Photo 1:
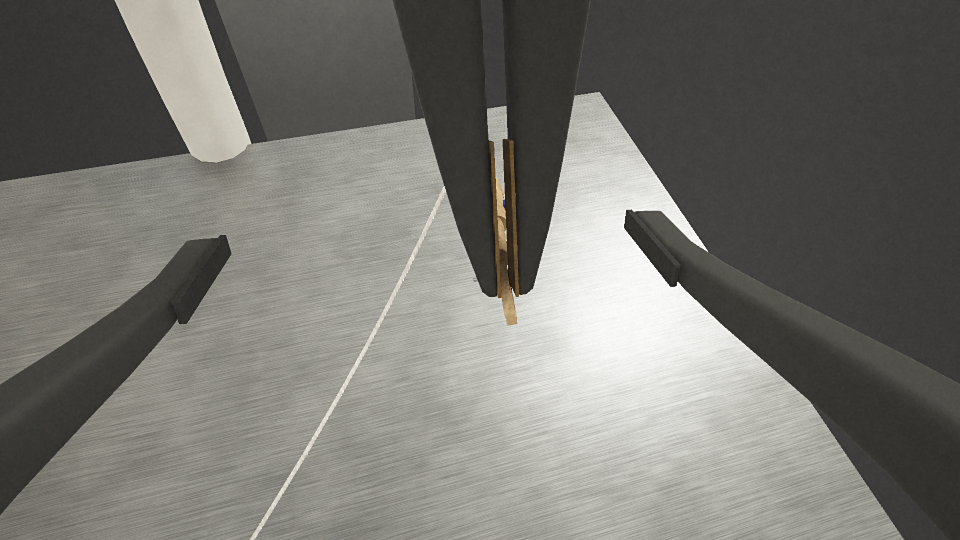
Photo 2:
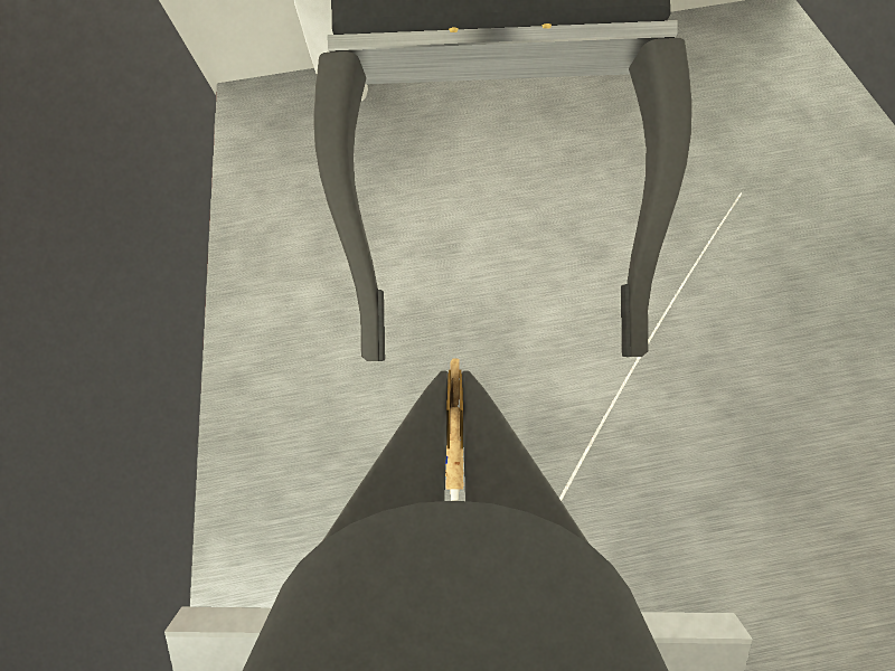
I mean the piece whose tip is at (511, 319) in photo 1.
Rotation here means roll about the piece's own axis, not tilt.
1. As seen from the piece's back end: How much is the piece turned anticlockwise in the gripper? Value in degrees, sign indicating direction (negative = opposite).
-11
